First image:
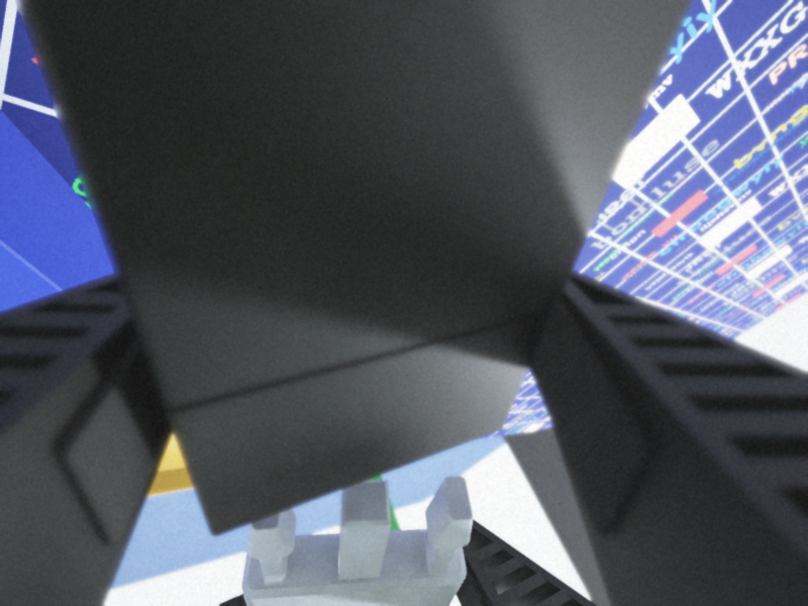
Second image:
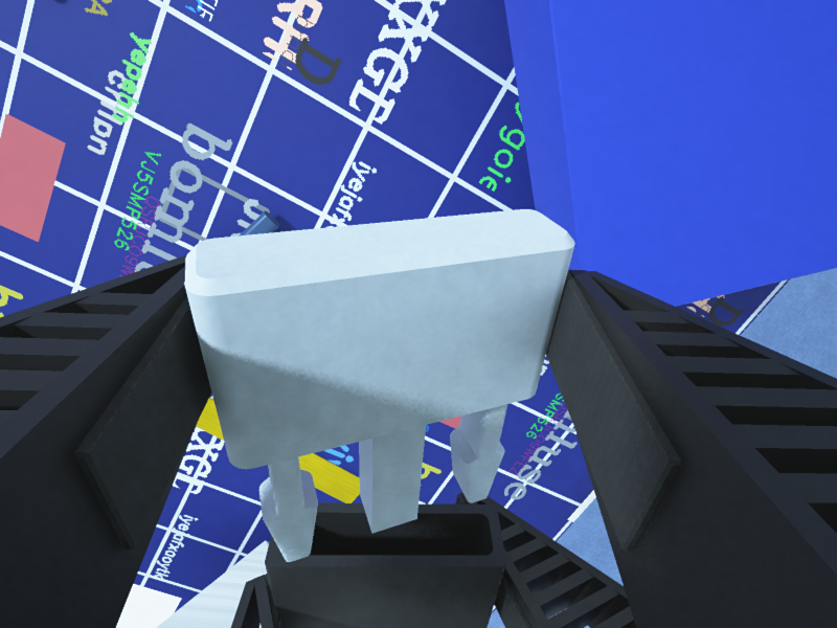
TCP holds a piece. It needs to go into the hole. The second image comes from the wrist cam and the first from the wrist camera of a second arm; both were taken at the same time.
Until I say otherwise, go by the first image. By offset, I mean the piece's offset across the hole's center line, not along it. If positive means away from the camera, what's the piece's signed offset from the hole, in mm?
-3 mm

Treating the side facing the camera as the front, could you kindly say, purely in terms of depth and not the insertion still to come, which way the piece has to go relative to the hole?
Toward the back

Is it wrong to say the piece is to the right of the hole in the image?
No

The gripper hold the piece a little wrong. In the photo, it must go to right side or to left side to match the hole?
Left side

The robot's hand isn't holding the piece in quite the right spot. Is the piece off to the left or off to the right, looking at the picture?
It's off to the right.
